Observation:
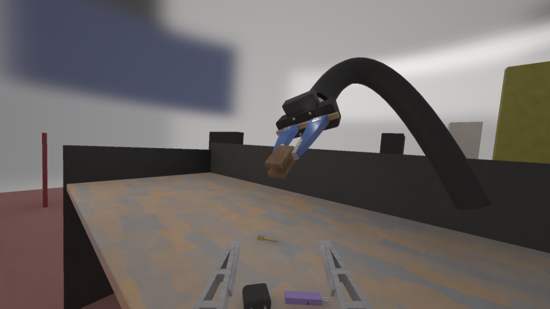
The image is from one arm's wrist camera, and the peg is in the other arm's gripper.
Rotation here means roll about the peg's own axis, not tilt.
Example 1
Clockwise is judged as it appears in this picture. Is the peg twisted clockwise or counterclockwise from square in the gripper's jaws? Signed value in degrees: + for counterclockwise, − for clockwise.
-16

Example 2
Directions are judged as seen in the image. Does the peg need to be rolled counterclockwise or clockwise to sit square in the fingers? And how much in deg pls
16 degrees counterclockwise

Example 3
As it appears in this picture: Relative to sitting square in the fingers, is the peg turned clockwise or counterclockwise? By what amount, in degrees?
16 degrees clockwise

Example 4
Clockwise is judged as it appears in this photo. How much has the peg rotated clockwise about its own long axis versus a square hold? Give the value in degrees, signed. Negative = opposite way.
16
